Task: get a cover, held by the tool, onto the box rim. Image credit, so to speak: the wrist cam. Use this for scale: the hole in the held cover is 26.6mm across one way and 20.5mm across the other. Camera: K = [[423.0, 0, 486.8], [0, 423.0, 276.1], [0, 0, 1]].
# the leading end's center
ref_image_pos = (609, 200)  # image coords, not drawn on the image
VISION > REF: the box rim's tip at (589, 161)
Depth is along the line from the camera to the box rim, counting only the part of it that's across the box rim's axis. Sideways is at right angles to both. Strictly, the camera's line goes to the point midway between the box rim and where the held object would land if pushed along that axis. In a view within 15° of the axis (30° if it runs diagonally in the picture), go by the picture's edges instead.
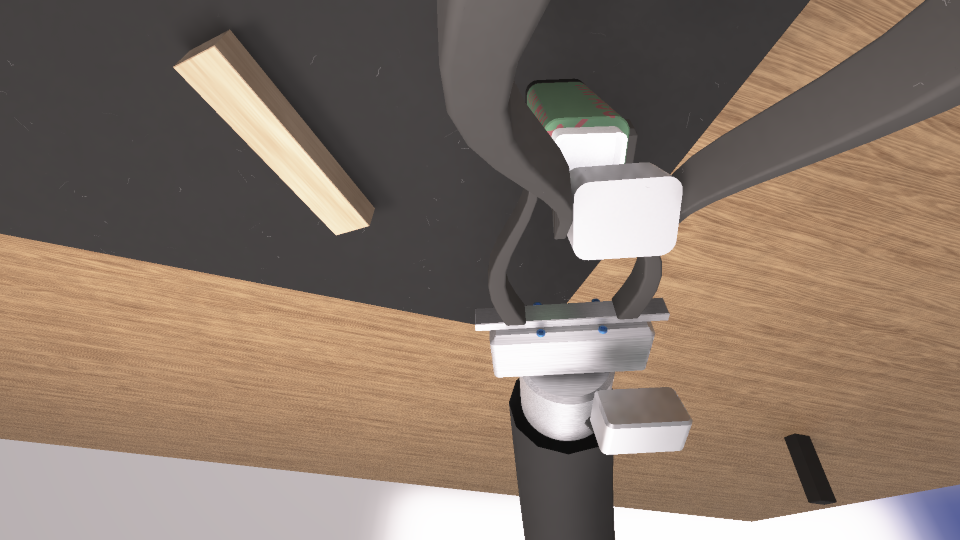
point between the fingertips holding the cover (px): (608, 218)
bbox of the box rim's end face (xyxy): [552, 132, 628, 187]
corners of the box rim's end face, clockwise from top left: (555, 134), (628, 132), (620, 185), (552, 187)
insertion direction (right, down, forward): [0.01, -0.54, 0.84]
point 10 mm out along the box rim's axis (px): (594, 170)
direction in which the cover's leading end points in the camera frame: [0.02, -0.44, 0.90]
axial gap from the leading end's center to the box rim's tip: 28 mm
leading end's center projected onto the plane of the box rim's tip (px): (591, 171)

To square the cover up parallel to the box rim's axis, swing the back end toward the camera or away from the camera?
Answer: away

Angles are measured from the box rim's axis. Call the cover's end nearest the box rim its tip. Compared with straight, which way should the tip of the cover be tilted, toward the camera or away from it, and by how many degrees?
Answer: Toward the camera, 5.8°

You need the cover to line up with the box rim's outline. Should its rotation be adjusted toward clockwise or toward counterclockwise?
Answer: It should be adjusted toward clockwise.

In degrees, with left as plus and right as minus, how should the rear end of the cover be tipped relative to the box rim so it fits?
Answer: +3.4°

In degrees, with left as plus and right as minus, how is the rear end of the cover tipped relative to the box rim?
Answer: -3.4°

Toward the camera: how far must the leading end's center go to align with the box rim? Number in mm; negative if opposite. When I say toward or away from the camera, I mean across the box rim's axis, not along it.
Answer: +4

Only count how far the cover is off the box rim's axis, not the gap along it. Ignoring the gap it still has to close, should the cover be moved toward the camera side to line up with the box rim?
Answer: Yes
